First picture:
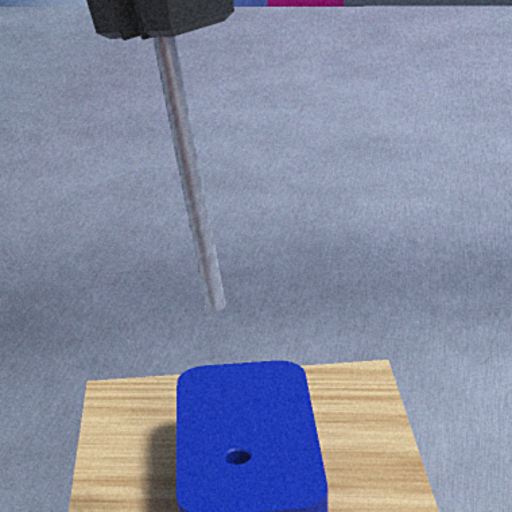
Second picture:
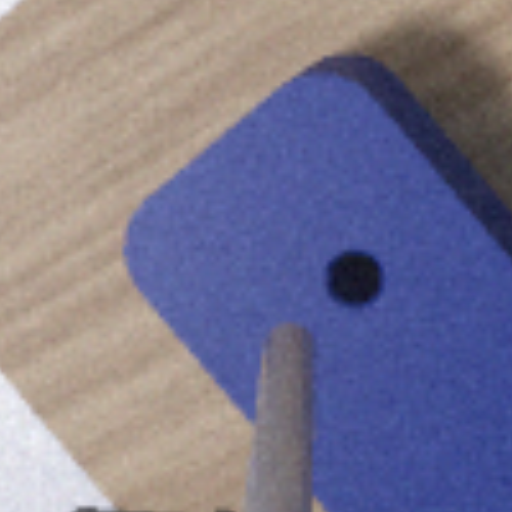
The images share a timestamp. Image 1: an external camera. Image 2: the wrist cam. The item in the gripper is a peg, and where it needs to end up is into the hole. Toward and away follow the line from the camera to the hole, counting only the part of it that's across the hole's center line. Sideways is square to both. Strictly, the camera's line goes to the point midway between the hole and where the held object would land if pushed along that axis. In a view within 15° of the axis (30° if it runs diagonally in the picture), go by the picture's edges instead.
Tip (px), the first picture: (215, 307)
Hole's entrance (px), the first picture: (237, 455)
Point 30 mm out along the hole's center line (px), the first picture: (229, 333)
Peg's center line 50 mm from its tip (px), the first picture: (166, 49)
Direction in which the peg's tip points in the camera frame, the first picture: [0.16, 0.91, 0.38]
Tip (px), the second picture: (289, 348)
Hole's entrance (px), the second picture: (354, 279)
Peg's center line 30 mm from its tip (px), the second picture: (279, 483)
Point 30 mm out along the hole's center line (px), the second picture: (302, 363)
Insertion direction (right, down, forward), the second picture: [0.21, -0.03, 0.98]
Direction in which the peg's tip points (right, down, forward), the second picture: [0.05, -0.04, 1.00]
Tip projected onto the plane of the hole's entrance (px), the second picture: (357, 245)
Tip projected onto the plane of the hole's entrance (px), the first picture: (226, 463)

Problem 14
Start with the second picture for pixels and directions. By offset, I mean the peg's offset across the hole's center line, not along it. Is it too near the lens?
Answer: Yes

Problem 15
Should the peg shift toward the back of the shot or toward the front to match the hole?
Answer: Toward the back

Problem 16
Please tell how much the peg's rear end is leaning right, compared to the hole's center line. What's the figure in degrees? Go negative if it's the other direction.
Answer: +8

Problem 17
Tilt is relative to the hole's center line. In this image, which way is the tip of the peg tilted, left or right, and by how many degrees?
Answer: Left, 8 degrees

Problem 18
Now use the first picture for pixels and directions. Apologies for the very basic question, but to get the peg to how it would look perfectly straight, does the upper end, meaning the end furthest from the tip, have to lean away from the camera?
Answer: No
